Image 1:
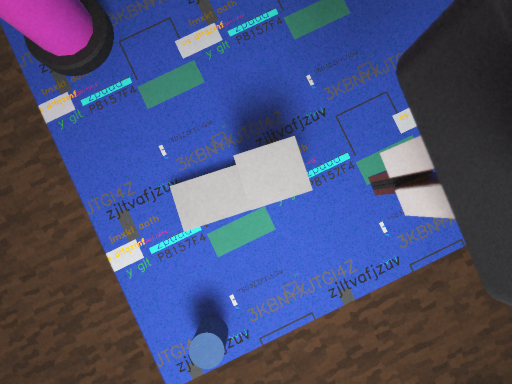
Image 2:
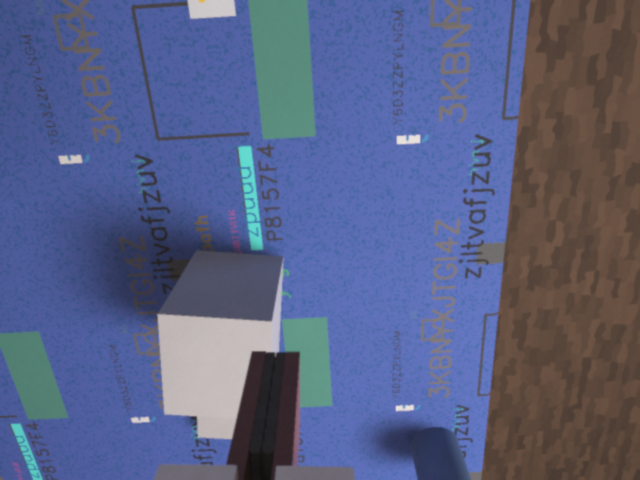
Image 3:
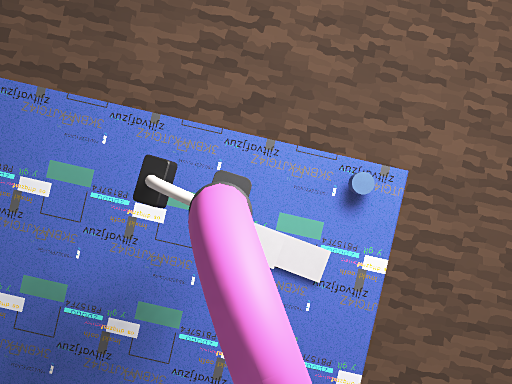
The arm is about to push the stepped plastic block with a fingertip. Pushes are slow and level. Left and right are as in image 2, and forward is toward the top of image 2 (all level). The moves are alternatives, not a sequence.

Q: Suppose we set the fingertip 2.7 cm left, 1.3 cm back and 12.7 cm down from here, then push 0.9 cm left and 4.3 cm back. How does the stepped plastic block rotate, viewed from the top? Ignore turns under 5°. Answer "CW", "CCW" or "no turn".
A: no turn

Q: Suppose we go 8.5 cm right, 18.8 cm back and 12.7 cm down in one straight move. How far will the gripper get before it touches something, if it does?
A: About 20.5 cm

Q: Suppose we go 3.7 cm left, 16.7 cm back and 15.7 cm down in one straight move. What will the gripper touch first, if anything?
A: The stepped plastic block
